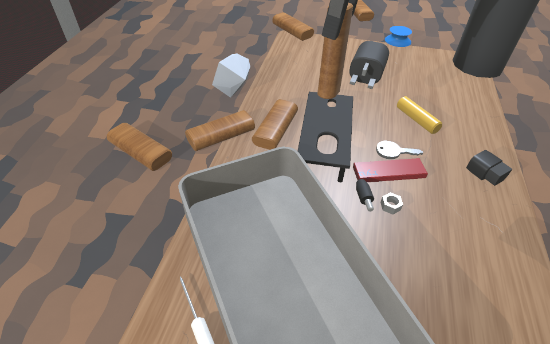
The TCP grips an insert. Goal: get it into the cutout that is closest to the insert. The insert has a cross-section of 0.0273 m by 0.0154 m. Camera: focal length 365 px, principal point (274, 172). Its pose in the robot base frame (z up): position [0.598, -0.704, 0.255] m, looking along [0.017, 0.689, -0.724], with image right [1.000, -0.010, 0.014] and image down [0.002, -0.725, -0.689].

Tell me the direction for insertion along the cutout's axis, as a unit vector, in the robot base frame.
[0.00, 0.00, -1.00]
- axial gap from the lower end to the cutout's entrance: 54 mm
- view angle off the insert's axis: 68°
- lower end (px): (328, 93)
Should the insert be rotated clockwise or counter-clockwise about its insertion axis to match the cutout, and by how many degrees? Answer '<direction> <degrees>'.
counter-clockwise 14
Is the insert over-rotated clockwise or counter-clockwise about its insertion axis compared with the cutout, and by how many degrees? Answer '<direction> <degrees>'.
clockwise 14
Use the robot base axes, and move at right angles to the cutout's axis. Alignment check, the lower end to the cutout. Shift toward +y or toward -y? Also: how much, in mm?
-y, 1 mm
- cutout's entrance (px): (327, 142)
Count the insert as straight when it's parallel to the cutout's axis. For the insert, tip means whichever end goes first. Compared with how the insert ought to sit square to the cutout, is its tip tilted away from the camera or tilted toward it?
Toward it
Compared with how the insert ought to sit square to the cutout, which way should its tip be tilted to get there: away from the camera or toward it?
Away from the camera
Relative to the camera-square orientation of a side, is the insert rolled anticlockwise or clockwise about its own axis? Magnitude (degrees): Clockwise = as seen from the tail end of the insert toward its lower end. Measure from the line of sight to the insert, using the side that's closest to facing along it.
clockwise, 14°
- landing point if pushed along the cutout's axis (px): (321, 141)
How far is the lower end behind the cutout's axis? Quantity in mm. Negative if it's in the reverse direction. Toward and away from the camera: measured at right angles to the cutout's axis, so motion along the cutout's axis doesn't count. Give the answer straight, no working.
0
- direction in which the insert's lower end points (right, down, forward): [-0.05, 0.82, 0.57]
